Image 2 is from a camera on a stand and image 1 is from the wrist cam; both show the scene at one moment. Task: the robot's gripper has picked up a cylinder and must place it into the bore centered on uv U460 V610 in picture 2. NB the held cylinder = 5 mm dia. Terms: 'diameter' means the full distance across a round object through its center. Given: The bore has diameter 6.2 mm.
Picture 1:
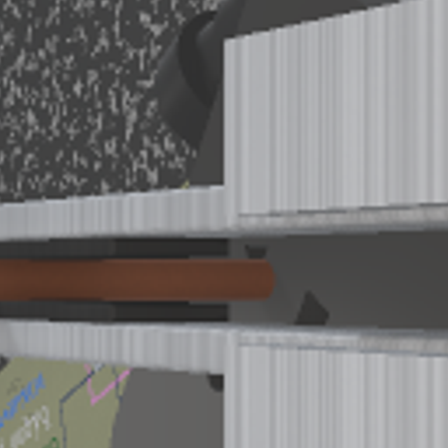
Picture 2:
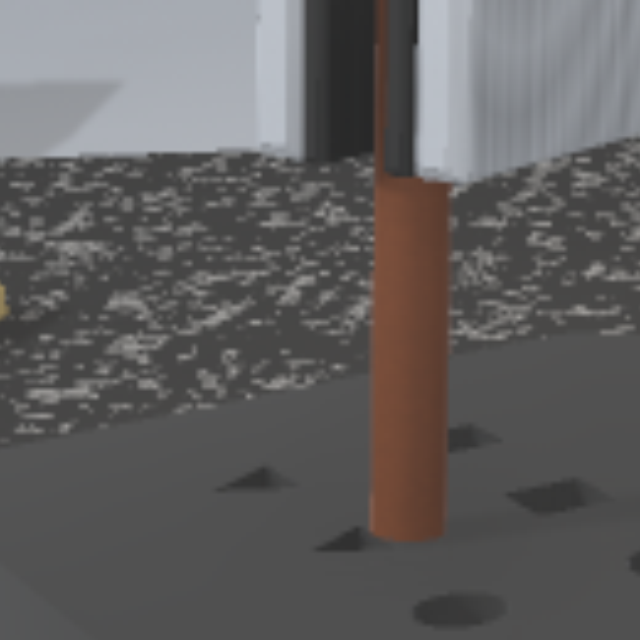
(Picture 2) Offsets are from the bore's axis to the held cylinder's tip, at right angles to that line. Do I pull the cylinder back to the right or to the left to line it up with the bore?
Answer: right

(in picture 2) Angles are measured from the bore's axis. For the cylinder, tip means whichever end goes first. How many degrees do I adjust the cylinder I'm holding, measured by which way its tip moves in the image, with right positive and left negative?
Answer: 5.3°

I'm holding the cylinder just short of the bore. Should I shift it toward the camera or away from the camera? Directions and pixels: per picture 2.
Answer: I should shift it toward the camera.
